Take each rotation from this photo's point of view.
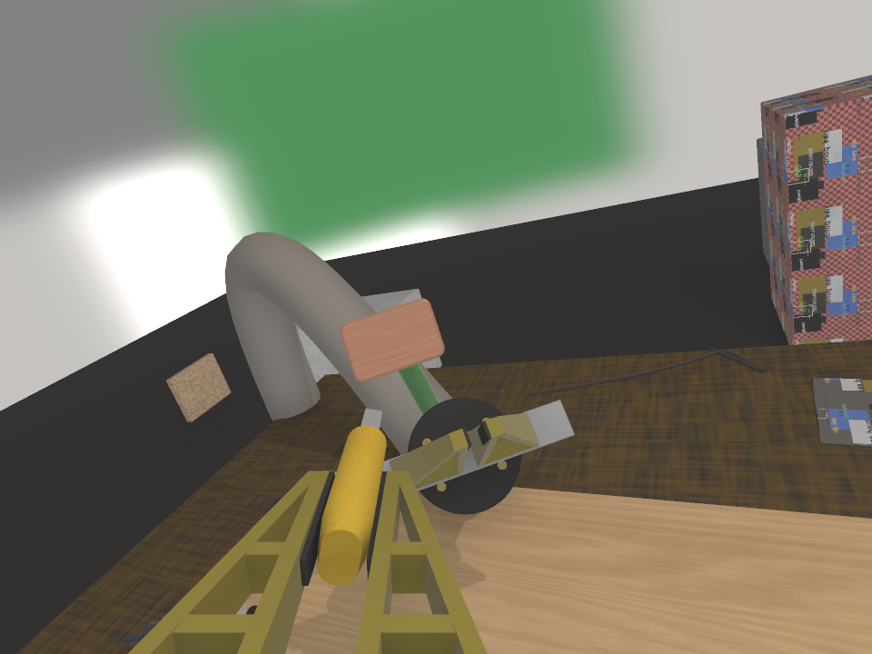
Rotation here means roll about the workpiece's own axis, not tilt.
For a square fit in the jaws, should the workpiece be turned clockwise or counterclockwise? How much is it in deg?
11° counterclockwise
